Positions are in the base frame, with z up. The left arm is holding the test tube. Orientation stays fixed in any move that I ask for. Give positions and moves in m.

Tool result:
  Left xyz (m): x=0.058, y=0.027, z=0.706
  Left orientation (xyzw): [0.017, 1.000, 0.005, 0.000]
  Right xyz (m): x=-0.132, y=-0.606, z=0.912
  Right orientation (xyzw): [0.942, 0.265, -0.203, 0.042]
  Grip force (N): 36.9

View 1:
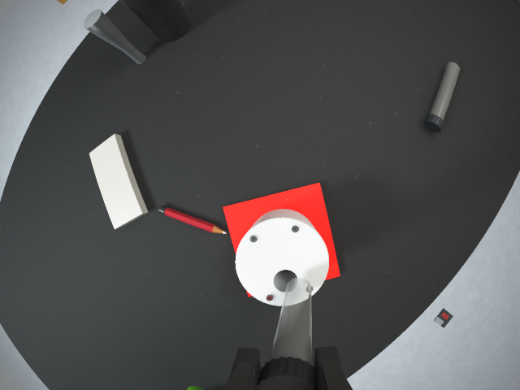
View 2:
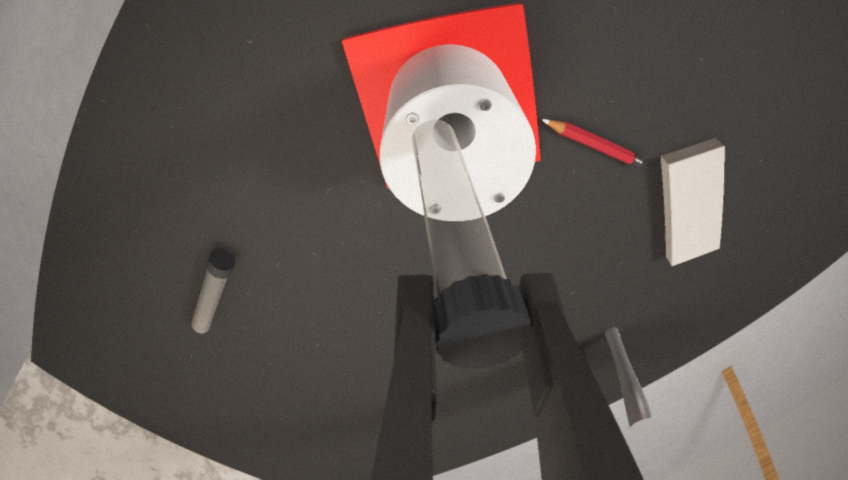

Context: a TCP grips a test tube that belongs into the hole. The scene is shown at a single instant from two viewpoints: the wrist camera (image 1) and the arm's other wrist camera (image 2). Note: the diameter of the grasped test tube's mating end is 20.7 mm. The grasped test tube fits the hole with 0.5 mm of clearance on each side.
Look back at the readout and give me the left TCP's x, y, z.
x=0.058, y=0.027, z=0.706
